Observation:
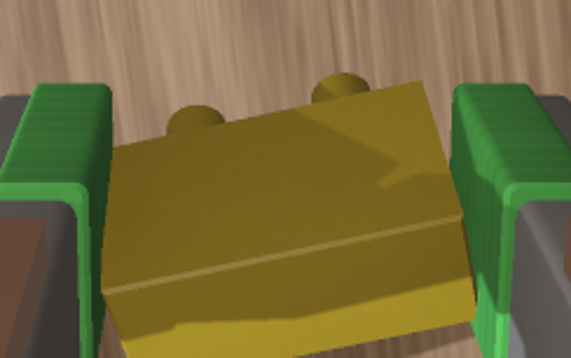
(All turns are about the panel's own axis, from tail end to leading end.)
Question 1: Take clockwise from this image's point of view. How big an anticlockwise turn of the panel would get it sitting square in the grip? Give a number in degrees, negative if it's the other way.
-13
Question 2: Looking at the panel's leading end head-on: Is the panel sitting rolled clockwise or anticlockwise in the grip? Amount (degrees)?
13 deg clockwise
